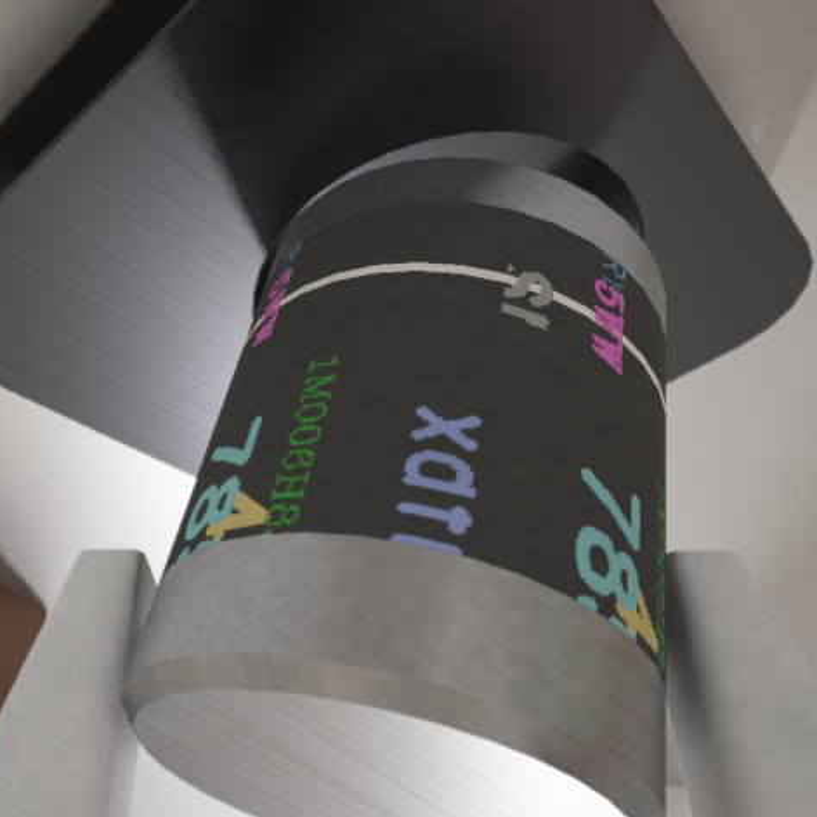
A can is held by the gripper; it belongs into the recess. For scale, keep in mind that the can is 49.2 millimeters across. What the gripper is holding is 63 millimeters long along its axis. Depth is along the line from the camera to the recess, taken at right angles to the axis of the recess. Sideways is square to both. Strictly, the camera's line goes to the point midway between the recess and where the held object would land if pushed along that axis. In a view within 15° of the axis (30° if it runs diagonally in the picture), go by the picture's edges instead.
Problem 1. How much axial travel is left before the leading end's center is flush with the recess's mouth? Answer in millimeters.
10.2 mm
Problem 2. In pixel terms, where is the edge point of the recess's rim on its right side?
(643, 234)
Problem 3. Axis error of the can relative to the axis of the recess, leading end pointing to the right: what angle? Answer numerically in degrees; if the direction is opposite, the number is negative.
18.7
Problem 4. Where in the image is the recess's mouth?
(445, 296)
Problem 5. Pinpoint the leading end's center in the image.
(459, 305)
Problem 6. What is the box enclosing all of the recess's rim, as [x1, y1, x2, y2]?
[253, 132, 643, 413]
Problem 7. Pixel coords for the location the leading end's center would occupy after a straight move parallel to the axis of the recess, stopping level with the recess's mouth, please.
(443, 251)
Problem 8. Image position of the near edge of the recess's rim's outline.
(400, 149)
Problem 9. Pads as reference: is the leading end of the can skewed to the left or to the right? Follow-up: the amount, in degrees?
Right, 11.7°
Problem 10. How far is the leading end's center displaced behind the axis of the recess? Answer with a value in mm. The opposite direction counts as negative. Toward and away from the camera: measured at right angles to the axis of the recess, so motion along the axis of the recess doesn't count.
-8.9
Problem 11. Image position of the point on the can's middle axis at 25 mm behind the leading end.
(431, 460)
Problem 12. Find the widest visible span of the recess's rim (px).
401 px
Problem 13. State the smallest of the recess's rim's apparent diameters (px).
265 px
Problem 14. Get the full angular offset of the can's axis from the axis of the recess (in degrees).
19.8°
